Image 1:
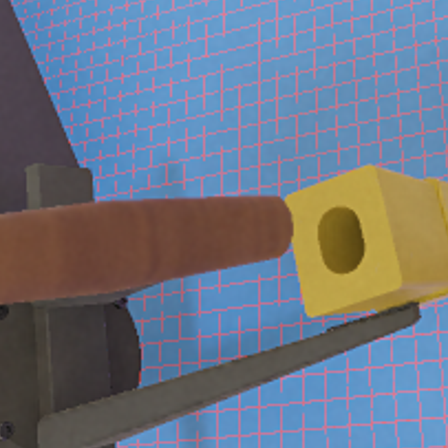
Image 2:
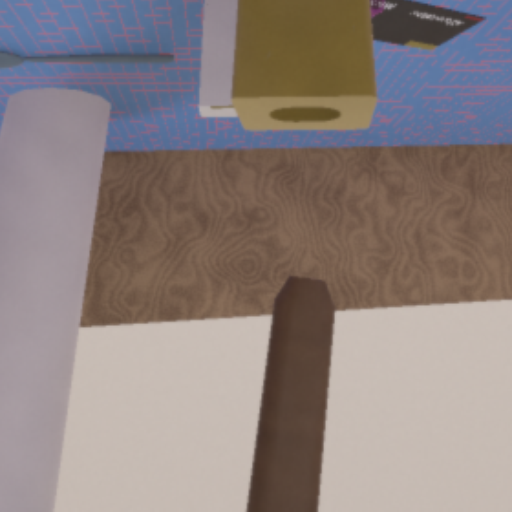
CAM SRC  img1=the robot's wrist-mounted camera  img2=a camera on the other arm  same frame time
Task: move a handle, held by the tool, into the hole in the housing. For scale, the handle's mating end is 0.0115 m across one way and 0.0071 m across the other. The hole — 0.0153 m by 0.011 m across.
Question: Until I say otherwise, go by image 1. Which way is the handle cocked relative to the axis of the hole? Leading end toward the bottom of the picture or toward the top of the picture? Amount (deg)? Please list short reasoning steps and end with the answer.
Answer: Leading end at [282, 225]
50 mm back along its center line: [74, 250]
If it were straight, that would be at [50, 201]
The difference has a component of 46.1 px toward the bottom of the picture
At about 8.6 px/mm, that's 46.1 / 8.6 = 5.4 mm
Its tail end leans asin(5.4 / 50) = 6° that way, so its leading end points toward the top of the picture
Final answer: up, 6 deg

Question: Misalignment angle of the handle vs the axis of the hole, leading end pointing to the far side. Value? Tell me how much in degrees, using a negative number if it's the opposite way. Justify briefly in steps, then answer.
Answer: Leading end at [282, 225]
50 mm back along its center line: [74, 250]
If it were straight, that would be at [50, 201]
The difference has a component of 30.2 px to the near side
At about 6.44 px/mm, that's 30.2 / 6.44 = 4.7 mm
Its tail end leans asin(4.7 / 50) = 5° that way, so its leading end points to the far side
Final answer: +5

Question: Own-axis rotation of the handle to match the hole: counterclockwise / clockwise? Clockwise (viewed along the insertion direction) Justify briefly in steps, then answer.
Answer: Across its leading end, its midline runs from [281, 206] to [284, 244]
Matched to the hole, that would run from [277, 207] to [287, 243]
So it's rolled about 11° clockwise
Final answer: counterclockwise

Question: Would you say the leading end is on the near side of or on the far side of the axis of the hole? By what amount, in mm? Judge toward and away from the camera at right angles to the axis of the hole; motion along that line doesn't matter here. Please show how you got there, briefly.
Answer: Image 1: leading end at [282, 225], hole at [340, 239]
Image 2: leading end at [307, 278], hole at [305, 114]
Let g be the gap along the axis, d the offset away from image 1's camera, and s the offset downward in image 1
s ≈ -1.8 mm
In image 1 it looks 10.9 mm out along the axis: 0.48 g + 0.88 d + 0.01 s = 10.9
In image 2 it looks 29.8 mm out along the axis: 0.96 g - 0.26 d - 0.1 s = 29.8
Solving: g = 29.8 mm, d = -3.9 mm
Final answer: near side, 3.9 mm
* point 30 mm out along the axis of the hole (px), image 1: [262, 233]
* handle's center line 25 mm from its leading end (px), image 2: [288, 451]
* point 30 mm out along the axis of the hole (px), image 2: [306, 279]
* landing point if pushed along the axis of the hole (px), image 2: [306, 120]
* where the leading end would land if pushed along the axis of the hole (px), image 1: [357, 232]
